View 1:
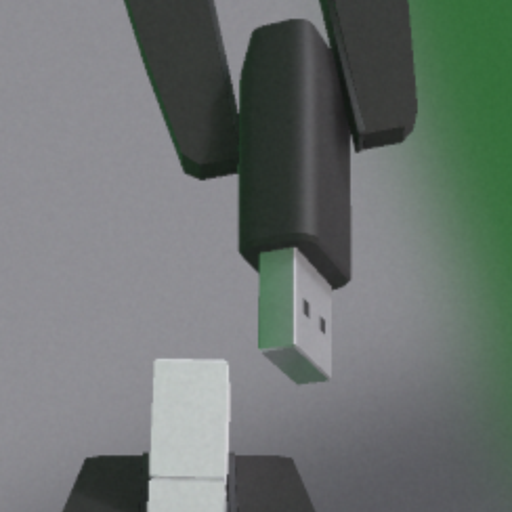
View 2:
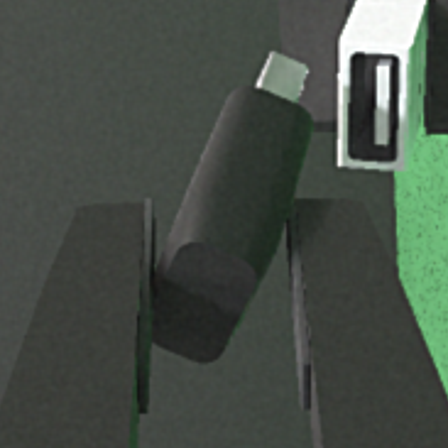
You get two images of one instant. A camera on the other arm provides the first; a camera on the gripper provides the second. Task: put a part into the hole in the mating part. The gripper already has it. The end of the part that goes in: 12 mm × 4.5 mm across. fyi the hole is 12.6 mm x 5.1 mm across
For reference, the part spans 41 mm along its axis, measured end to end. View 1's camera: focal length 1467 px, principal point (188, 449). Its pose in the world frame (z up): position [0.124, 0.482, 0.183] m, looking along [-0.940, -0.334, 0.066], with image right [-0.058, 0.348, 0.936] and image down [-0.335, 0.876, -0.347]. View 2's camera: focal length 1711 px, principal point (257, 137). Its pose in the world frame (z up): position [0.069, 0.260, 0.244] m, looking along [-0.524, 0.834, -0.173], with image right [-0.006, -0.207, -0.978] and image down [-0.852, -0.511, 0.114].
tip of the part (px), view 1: (295, 366)
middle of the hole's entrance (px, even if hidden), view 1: (194, 376)
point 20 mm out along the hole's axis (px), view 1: (200, 209)
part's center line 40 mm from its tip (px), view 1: (295, 55)
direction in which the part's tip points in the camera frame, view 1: [-0.02, 0.96, -0.29]
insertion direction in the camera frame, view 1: [-0.04, 0.98, -0.20]
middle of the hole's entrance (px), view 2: (373, 107)
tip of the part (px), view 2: (271, 100)
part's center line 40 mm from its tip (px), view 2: (200, 299)
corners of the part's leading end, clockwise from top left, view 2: (272, 49), (309, 65), (270, 149), (234, 134)
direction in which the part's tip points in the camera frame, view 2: [0.17, -0.48, 0.86]
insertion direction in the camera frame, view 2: [0.19, -0.39, 0.90]
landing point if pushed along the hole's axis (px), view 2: (273, 96)
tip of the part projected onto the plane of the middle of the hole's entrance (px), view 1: (295, 377)
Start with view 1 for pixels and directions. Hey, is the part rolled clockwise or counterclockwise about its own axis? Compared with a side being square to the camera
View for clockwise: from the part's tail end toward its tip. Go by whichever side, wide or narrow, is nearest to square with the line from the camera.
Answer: clockwise
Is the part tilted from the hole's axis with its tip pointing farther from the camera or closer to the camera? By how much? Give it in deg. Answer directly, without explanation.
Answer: closer, 6 degrees
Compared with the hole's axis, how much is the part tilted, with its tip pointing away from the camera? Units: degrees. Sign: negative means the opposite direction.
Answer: -6
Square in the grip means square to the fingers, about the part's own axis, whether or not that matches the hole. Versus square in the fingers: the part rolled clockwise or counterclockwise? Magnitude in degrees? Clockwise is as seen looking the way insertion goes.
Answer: clockwise, 22 degrees
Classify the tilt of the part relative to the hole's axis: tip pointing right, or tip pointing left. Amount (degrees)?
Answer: right, 1 degree
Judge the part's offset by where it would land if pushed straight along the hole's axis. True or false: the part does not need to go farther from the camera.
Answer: False
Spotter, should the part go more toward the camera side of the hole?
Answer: No
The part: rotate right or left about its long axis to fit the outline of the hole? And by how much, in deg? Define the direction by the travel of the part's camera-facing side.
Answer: right, 23 degrees
